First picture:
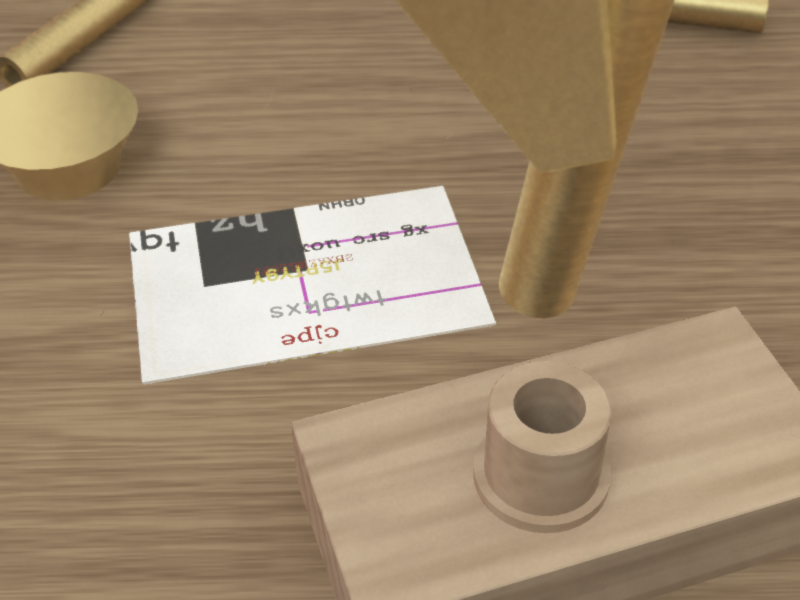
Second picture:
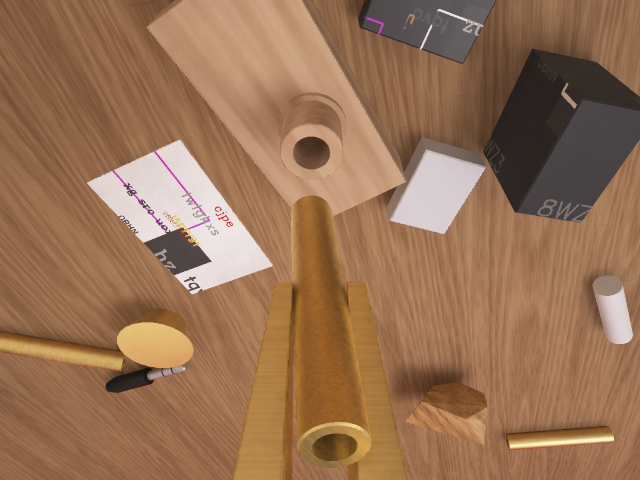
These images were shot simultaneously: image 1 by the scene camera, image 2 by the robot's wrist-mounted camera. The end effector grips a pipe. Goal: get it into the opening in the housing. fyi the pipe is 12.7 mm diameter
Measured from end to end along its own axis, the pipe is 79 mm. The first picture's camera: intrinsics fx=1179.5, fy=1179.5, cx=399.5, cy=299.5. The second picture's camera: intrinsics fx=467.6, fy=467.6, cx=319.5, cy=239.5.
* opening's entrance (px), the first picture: (549, 405)
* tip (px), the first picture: (536, 288)
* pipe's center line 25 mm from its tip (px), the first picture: (568, 180)
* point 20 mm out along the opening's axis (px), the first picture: (558, 329)
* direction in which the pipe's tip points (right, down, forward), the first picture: [-0.10, 0.64, 0.77]
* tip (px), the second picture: (311, 213)
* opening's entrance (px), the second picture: (311, 153)
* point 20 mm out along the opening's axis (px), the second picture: (310, 185)
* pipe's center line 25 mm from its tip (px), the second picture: (315, 260)
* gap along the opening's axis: 29 mm
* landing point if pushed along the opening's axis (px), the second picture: (312, 164)
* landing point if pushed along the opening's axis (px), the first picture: (525, 402)
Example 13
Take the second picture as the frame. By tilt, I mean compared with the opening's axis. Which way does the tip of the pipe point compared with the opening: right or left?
Left
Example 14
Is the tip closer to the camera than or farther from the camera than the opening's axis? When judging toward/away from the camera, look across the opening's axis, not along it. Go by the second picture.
farther
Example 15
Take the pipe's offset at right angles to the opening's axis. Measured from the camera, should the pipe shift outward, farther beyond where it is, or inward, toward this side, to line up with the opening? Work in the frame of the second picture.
Inward
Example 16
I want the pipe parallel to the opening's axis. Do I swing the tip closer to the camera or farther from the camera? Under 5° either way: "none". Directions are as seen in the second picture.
closer
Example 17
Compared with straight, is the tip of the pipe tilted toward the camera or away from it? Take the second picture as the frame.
The tip is tilted 8° away from the camera.
